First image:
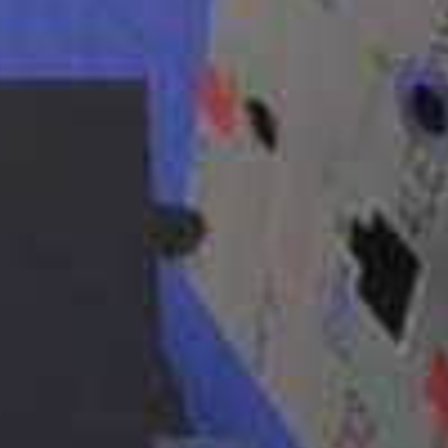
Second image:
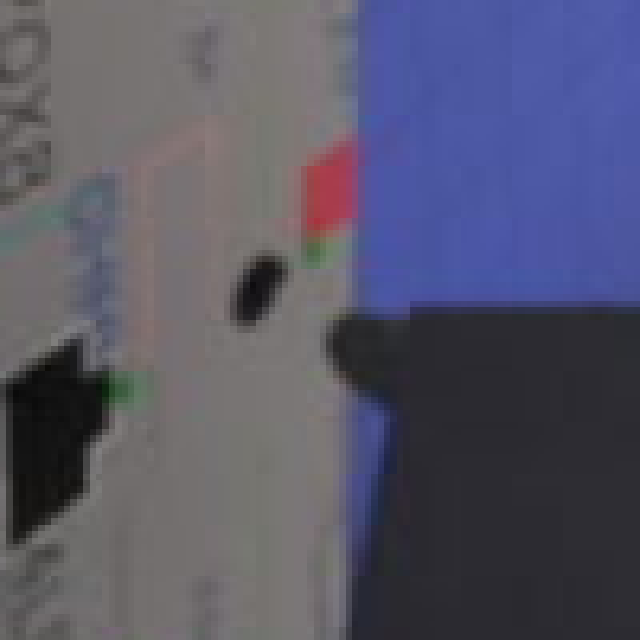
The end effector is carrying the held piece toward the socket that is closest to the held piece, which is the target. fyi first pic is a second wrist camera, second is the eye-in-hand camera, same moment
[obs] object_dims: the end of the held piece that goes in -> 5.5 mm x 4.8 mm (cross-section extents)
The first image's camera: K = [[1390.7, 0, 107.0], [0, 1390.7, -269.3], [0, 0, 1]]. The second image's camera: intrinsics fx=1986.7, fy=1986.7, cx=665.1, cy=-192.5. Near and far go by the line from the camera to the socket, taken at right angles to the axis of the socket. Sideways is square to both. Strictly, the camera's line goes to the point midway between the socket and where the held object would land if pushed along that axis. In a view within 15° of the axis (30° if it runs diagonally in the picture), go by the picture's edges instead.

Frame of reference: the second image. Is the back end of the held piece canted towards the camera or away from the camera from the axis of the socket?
Away
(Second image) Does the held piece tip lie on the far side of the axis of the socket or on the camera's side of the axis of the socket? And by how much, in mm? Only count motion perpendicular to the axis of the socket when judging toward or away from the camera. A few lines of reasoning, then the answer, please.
The second image: tip at (336, 328), socket at (257, 290)
The first image: tip at (198, 226), socket at (263, 124)
Let g be the gap along the axis, d the offset away from the second image's camera, and s the offset downward in the second image
s ≈ 0.5 mm
In the second image it looks 5.5 mm out along the axis: 0.85 g + 0.53 d = 5.5
In the first image it looks 6.5 mm across the axis (down is positive): -1.0 d + 0.01 s = 6.5
Solving: g = 10.5 mm, d = -6.5 mm
Answer: Camera's side, 6.5 mm
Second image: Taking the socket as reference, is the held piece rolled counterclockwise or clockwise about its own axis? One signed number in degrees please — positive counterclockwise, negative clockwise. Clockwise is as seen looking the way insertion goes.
+3
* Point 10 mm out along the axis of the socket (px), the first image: (176, 157)
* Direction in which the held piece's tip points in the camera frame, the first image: [0.81, 0.08, 0.58]
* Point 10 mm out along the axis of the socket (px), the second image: (379, 335)
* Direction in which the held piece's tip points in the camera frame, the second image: [-0.82, -0.48, 0.32]
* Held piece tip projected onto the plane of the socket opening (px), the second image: (204, 279)
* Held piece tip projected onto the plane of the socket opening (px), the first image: (289, 189)
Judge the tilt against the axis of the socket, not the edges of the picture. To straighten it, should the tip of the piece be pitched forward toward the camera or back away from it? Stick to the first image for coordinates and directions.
The tip should be pitched forward toward the camera.
